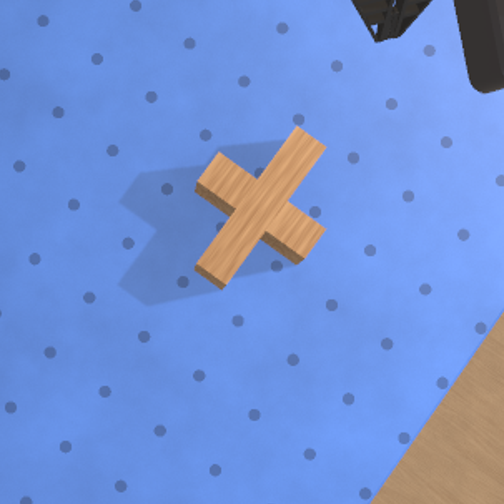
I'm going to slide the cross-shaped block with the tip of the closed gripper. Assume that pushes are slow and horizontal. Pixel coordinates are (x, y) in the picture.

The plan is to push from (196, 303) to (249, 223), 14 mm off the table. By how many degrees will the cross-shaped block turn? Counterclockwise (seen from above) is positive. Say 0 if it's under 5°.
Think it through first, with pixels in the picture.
In the picture, it goes mostly up.
The center of mass is at (258, 209).
The push's line passes through the center of mass.
Pushing up, through the center of mass, slides it with almost no turn.
Answer: 0
